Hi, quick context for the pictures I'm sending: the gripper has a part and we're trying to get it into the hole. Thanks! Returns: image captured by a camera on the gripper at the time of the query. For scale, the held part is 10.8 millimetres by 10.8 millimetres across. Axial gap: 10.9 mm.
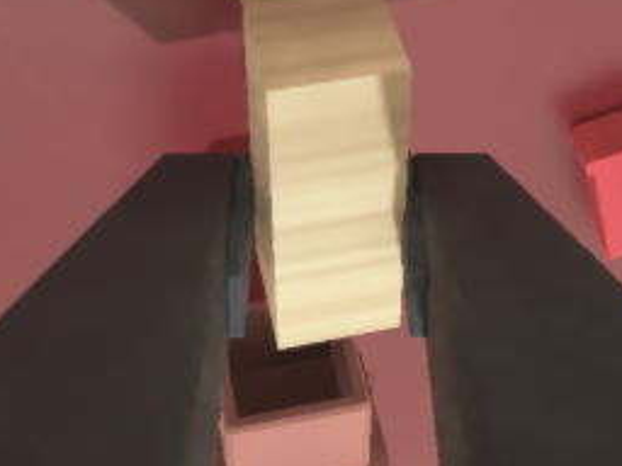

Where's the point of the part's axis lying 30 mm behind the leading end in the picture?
[323, 41]
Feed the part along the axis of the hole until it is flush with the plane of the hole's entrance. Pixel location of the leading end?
[326, 358]
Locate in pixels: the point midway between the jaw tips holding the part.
[325, 179]
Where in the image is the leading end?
[326, 287]
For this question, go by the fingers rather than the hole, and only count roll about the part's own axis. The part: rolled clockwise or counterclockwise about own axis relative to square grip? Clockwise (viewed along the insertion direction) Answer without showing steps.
Counterclockwise
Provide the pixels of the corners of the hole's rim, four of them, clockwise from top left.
[219, 316], [330, 297], [356, 395], [237, 418]
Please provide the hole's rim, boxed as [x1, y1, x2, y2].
[219, 297, 356, 418]
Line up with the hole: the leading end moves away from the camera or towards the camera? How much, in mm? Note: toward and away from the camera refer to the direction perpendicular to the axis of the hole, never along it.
Away, 0.5 mm
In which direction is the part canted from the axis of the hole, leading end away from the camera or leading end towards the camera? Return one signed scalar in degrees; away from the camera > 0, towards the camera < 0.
0
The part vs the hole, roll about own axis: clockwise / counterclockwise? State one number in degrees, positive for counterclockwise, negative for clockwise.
0
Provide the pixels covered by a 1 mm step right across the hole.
10.5
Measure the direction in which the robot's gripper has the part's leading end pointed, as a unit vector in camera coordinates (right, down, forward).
[0.02, 0.80, 0.59]
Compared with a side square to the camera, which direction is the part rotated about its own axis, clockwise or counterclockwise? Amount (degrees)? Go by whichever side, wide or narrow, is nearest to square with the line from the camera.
Counterclockwise, 12 degrees
